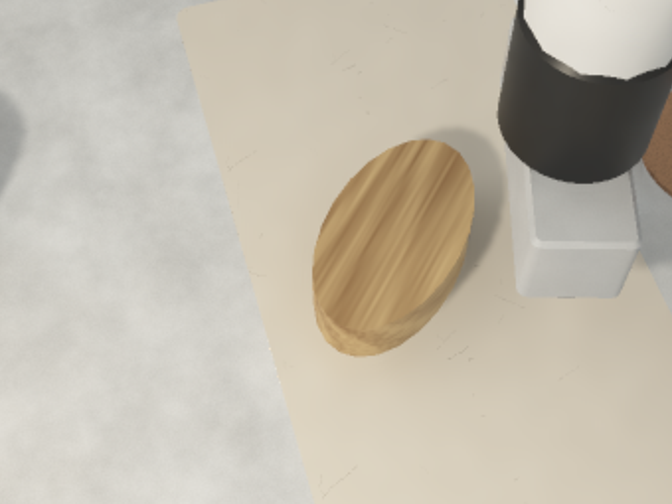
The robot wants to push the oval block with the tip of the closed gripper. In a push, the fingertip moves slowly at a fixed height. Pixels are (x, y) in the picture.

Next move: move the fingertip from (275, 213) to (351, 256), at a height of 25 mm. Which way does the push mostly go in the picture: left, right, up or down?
right

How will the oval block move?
It slides, and turns counterclockwise by about 25° (seen from above).
